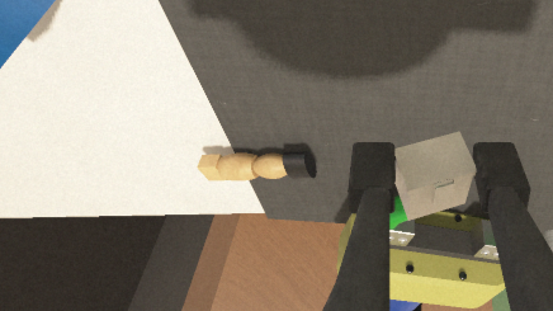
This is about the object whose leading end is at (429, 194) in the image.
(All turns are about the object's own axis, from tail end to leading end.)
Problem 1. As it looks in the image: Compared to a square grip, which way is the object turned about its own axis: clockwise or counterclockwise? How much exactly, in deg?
counterclockwise, 17 deg

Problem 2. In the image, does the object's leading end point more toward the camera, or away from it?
away
